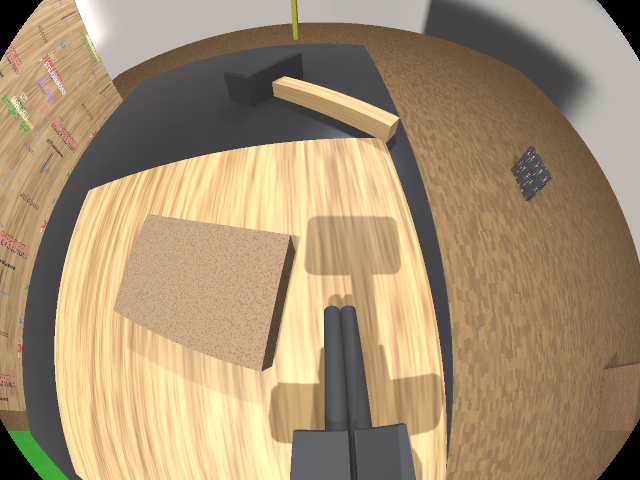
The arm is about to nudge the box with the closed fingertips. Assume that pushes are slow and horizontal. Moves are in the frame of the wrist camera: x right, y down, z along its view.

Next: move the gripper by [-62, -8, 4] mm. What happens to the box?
It slides along with almost no turn.

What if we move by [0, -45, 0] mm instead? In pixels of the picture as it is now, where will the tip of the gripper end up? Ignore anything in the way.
[340, 233]

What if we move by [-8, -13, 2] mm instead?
[324, 290]
